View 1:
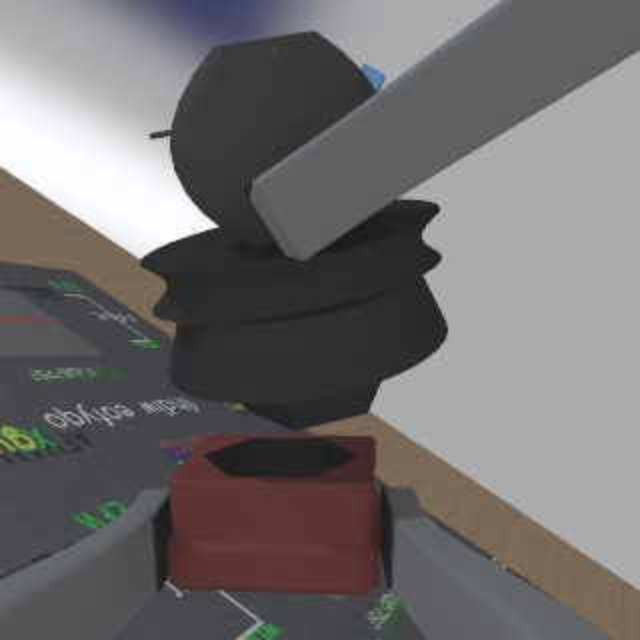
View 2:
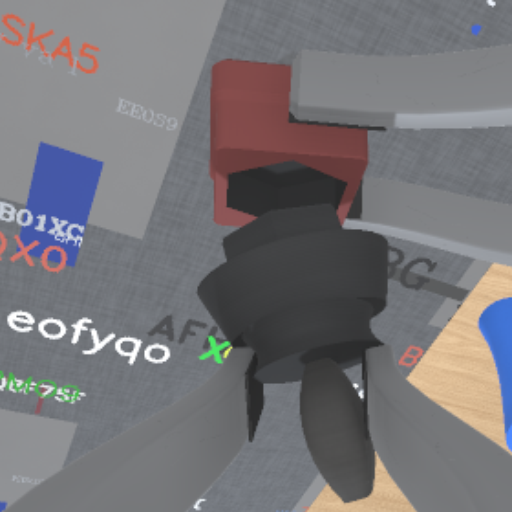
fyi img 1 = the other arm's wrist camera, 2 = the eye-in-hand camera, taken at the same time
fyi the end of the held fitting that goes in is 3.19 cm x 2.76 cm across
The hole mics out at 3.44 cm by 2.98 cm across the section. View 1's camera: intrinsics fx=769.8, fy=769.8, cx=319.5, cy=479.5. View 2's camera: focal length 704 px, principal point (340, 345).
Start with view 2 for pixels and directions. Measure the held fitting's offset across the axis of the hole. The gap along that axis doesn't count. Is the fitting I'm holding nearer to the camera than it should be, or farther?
It's nearer than it should be.

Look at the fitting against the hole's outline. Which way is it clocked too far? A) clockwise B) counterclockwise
B

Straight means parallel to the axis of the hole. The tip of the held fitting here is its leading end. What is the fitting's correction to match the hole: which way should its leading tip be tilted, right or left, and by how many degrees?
Right, 16 degrees

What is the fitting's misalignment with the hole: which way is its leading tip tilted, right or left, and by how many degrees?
Left, 16 degrees

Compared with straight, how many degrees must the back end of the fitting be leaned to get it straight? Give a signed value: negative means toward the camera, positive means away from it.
-7°
